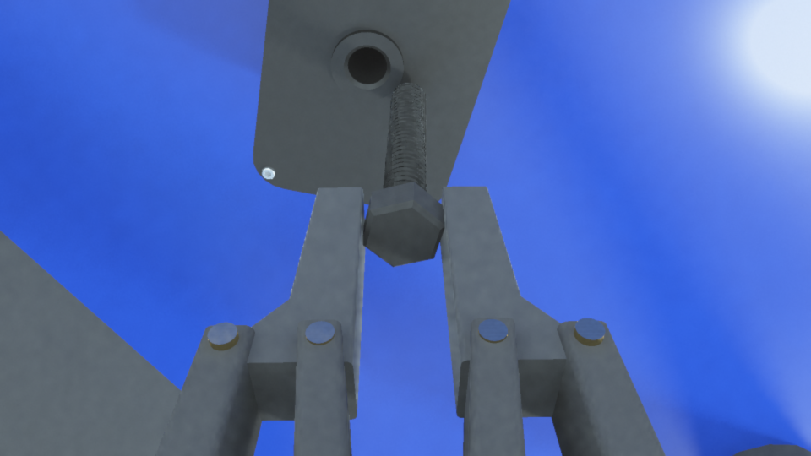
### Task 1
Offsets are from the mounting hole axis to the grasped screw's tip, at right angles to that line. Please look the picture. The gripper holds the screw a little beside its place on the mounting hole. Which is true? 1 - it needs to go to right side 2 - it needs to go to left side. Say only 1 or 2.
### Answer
2

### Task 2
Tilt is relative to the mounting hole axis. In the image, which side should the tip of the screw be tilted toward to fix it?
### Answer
Left

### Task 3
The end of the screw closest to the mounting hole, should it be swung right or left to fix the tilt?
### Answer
It should be swung left.

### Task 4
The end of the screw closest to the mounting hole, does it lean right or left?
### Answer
It leans right.

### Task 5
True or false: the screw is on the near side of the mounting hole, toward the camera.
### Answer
False
